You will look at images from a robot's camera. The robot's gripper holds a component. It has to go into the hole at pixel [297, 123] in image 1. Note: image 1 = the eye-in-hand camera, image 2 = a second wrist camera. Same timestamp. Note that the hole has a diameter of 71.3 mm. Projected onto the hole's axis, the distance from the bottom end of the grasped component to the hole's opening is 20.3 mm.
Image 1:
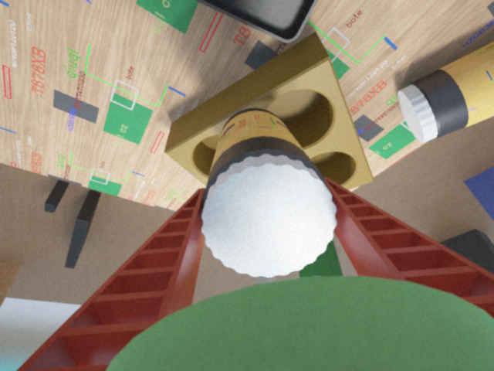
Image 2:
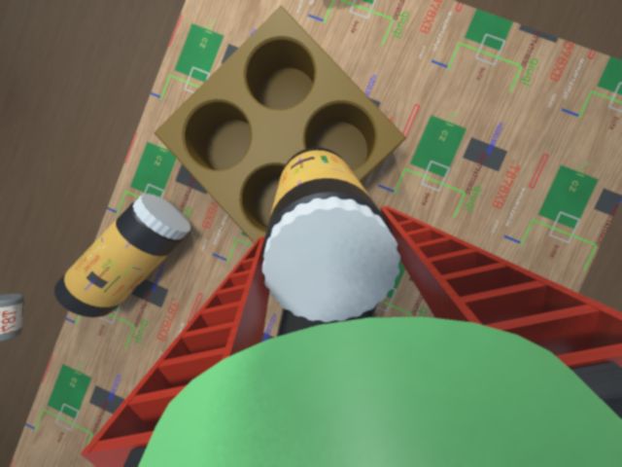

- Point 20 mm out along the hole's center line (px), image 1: x=300, y=136
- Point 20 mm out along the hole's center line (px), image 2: x=270, y=197
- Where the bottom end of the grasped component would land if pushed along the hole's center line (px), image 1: x=253, y=129
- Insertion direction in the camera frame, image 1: [-0.04, -0.77, 0.64]
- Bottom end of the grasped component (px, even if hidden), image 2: x=315, y=182
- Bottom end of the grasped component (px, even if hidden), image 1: x=254, y=142
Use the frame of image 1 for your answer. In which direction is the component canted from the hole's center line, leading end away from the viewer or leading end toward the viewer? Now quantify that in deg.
25° away
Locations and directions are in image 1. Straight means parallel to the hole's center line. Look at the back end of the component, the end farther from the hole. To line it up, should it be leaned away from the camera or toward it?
Away
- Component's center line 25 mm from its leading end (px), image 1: x=255, y=150
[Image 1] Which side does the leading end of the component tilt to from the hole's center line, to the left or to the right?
Left
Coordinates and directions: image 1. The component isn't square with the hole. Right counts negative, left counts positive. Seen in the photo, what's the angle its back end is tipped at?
-5°
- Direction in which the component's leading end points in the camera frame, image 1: [-0.02, -0.43, 0.90]
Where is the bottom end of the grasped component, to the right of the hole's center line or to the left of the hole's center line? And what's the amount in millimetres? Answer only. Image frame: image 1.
44.5 mm left
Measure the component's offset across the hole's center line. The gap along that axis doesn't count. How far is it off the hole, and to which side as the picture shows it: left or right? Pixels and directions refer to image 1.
44.5 mm to the left
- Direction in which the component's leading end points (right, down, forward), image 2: [-0.02, -0.43, 0.90]
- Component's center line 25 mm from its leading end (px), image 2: x=317, y=191
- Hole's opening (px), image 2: x=275, y=199
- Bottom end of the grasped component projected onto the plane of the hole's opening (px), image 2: x=316, y=185
